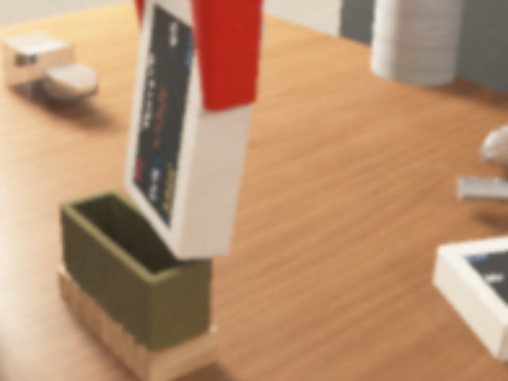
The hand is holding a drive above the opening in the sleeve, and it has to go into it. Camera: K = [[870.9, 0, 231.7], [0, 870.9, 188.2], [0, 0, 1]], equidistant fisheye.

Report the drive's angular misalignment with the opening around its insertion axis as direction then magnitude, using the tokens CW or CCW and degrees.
CW 14
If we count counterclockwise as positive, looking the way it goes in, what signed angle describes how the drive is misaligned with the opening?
-14°
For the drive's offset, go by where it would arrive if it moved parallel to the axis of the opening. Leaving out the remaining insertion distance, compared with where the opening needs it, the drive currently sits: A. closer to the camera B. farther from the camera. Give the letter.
A
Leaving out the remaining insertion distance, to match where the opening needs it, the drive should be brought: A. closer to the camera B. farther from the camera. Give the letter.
B
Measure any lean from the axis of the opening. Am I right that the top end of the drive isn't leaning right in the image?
No
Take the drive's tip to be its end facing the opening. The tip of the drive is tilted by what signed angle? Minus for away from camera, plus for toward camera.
+4°
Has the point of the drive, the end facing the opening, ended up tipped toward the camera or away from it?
Toward the camera
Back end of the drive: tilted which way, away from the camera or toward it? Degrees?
Away from the camera, 4°
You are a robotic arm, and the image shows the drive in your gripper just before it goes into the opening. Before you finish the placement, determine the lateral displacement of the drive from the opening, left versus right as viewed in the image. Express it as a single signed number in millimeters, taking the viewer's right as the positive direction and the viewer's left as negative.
+12.5 mm
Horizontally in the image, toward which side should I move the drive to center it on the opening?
The left.
